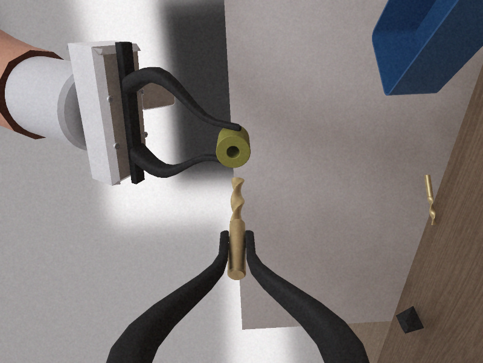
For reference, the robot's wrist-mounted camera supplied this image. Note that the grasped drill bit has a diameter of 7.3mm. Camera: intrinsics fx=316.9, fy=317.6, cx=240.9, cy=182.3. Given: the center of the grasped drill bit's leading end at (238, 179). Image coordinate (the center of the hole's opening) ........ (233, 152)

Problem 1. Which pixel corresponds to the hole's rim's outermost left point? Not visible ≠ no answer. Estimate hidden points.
(226, 152)
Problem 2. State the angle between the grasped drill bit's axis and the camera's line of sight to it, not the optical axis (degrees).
35°
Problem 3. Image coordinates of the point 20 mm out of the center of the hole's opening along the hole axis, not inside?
(232, 165)
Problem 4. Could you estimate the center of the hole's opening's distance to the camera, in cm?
19.2 cm
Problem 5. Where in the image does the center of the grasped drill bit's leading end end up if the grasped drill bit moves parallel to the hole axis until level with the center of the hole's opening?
(238, 164)
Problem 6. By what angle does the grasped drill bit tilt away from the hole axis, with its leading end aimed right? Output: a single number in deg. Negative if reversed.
0
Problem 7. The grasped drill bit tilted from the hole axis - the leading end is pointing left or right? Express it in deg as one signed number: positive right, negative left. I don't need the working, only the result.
0
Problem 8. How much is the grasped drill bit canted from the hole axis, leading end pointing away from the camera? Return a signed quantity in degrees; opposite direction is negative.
-9
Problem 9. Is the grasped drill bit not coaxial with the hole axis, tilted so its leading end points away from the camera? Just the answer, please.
No
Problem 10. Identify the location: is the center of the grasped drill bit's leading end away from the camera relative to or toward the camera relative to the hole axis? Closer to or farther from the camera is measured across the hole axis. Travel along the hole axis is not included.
Away
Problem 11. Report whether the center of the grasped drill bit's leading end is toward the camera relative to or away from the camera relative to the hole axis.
Away
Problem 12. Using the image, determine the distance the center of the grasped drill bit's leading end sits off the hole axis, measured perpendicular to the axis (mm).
8.2 mm
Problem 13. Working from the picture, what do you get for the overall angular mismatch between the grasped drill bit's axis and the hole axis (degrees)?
9°
